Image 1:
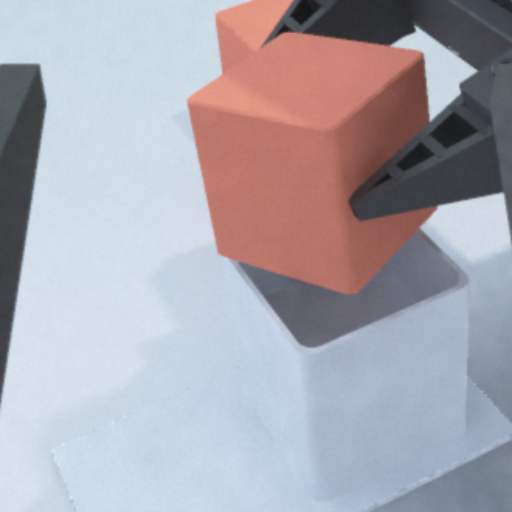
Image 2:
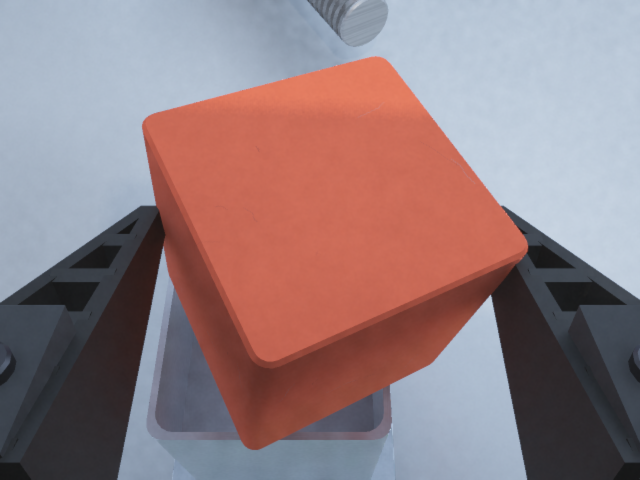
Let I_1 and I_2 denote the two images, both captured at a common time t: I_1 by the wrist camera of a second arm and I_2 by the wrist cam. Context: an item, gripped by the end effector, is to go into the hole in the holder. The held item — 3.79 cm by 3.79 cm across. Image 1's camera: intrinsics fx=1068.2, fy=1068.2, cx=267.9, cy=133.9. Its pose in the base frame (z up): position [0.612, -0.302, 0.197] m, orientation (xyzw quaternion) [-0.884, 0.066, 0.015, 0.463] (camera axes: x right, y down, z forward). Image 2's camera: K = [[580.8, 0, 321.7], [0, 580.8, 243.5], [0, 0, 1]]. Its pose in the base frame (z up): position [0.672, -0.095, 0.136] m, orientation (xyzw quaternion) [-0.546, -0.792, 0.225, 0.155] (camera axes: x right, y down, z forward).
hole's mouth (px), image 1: (341, 262)
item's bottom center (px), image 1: (328, 231)
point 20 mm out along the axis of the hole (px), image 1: (336, 193)
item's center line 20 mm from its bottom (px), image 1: (317, 155)
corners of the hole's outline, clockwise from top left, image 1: (223, 244), (370, 186), (466, 281), (305, 352)
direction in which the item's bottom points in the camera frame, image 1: [0.15, 0.88, 0.46]
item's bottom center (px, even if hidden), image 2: (300, 312)
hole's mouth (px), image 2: (273, 324)
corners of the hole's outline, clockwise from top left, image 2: (181, 235), (374, 235), (385, 432), (152, 432)
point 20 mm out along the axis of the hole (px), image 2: (265, 274)
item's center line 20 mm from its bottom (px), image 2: (314, 258)
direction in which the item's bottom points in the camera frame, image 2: [-0.14, 0.52, 0.84]
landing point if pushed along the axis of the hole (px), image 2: (301, 324)
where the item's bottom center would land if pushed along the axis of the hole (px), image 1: (329, 249)
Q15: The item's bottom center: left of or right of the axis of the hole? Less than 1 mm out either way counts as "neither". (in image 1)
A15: left
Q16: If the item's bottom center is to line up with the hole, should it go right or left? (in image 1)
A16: right
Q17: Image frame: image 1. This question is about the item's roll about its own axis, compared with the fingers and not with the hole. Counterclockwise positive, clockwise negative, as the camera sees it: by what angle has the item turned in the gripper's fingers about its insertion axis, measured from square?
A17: 28°
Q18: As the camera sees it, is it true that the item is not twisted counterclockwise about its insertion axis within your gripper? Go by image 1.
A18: No
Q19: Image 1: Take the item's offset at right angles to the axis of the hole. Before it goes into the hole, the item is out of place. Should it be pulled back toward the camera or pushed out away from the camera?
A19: Pulled back
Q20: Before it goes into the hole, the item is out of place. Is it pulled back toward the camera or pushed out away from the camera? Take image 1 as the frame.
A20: Pushed out
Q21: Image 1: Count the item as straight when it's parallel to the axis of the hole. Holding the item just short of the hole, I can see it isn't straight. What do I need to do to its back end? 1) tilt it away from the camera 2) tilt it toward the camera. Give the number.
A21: 2
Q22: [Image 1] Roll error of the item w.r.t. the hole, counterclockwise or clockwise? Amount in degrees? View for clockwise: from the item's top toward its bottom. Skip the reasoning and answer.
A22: 28° counterclockwise
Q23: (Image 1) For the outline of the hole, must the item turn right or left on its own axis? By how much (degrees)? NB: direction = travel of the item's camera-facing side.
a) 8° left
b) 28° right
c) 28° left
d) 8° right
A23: c
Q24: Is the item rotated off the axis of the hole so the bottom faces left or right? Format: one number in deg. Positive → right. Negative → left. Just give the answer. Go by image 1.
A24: +4
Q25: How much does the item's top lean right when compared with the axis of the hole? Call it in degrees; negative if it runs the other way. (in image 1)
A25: -4
